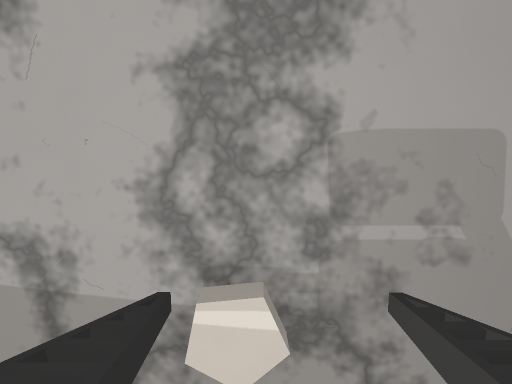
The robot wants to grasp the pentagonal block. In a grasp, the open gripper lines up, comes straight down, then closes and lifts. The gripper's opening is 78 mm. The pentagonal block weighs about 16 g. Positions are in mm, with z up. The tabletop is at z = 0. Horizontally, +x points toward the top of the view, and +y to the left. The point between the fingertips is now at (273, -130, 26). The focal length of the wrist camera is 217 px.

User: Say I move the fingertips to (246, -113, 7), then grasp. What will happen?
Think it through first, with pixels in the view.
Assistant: Open fingertips: (153, 330) and (321, 331)
Their height above the table: 7 mm
Way in: clear.
The fingers overlap it by 6 mm from their tips.
Width at the pads: 43 mm
Once gripped, the pads press on it about 20° from head-on.
Weight: about 16 g
Center of mass: (236, 332), 1 mm horizontally from the middle of where it's gripped
The pads can hold that.
Answer: It's held firmly, and lifts cleanly.

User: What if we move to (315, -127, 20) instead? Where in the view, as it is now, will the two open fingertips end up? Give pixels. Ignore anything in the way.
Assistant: (164, 183) and (376, 183)

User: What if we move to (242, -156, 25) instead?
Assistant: (244, 374) and (449, 375)

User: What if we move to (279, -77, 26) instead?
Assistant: (22, 285) and (239, 285)

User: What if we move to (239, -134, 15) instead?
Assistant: (194, 358) and (377, 359)
